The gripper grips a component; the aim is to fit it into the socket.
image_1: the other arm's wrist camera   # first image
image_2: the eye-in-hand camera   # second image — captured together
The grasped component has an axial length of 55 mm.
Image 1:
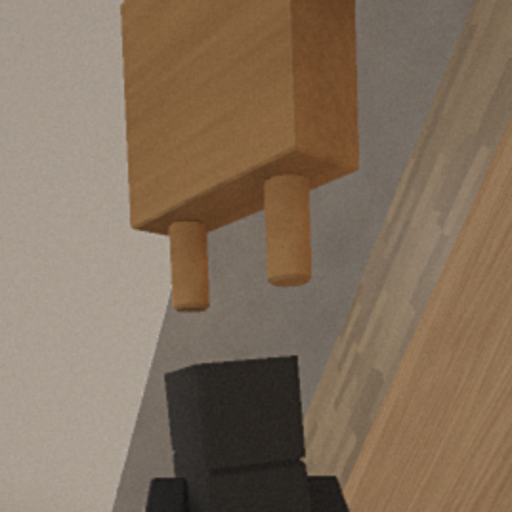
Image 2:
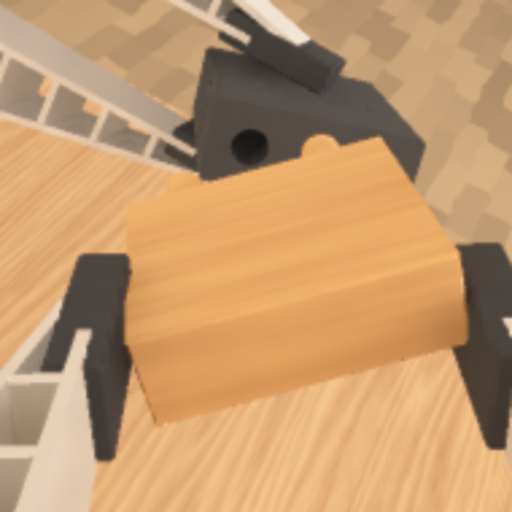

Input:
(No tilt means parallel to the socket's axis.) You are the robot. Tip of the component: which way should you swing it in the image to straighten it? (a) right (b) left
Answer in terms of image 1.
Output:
a

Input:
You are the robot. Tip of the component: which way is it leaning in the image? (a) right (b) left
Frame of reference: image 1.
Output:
b

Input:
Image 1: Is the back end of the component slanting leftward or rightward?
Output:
It slants rightward.

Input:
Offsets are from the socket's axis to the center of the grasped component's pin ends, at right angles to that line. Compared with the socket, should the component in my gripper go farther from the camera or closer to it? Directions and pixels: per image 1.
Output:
It should go farther from the camera.

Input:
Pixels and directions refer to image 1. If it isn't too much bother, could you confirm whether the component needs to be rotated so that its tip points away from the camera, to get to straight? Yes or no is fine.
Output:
Yes

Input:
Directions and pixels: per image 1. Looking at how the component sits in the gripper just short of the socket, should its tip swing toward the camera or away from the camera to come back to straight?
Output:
Its tip should swing 4° away from the camera.

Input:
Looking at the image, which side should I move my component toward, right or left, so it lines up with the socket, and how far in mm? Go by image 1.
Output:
Left, 3.8 mm
